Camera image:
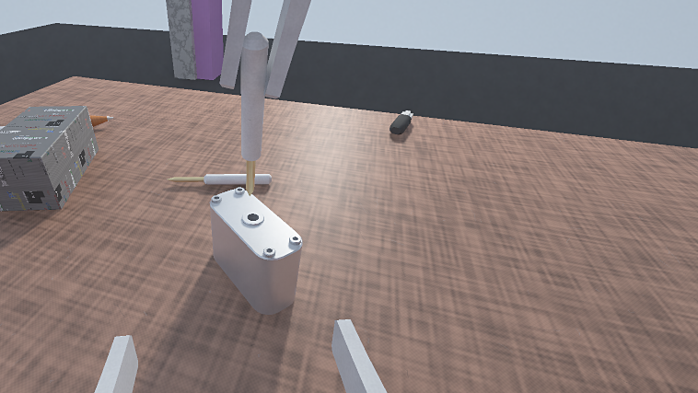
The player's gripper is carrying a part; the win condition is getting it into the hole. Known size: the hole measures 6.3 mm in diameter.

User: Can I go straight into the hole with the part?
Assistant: Not yet. Tilt the part's top 21° farther from the camera, pivoting on its tip. Move the part 1.8 mm right and 2.5 mm closer to the camera. Then slide it straight in.

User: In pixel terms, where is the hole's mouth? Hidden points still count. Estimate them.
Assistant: (253, 217)

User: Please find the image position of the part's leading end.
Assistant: (249, 195)

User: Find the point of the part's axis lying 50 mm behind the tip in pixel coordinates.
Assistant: (252, 123)

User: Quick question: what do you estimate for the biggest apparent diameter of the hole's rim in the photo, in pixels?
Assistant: 12 px

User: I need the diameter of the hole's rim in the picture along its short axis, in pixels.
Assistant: 7 px

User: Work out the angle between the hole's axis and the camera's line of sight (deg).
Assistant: 52°

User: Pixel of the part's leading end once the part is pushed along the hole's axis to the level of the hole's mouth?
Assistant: (249, 214)
